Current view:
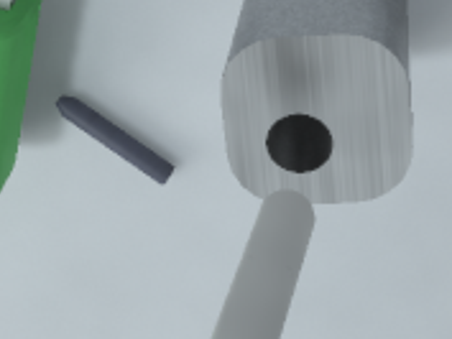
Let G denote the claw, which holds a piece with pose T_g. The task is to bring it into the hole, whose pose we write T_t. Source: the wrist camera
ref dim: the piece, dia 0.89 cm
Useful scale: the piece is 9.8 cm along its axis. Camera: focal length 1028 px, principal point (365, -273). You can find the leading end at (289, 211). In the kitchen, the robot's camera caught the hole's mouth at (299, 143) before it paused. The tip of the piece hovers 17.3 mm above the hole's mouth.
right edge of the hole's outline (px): (332, 147)
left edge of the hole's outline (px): (266, 139)
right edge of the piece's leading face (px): (313, 217)
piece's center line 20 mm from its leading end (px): (255, 310)
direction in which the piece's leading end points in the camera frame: [0.16, -0.24, 0.96]
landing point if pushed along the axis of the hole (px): (298, 143)
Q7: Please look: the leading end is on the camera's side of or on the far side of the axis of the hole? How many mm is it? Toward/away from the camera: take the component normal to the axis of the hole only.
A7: camera's side, 0.1 mm
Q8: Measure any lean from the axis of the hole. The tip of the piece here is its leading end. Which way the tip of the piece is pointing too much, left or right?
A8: It points too much to the right.
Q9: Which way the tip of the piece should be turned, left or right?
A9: It should be turned to the left.
